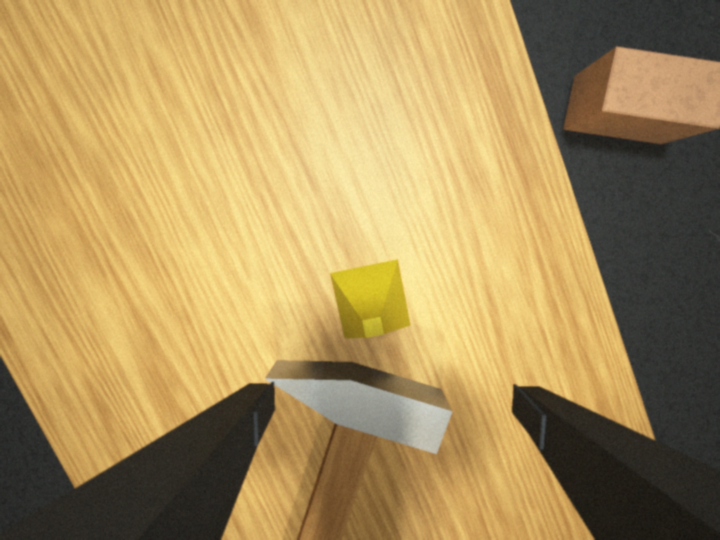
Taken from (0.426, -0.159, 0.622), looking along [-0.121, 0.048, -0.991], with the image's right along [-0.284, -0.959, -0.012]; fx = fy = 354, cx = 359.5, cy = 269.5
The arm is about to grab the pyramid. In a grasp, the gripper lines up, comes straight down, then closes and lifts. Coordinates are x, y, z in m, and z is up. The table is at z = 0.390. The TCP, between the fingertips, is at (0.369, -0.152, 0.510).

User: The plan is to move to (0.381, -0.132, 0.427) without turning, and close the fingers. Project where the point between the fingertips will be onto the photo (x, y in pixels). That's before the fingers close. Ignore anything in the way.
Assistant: (339, 315)

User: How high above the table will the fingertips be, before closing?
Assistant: 0.037 m

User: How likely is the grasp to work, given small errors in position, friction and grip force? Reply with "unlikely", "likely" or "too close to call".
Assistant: likely
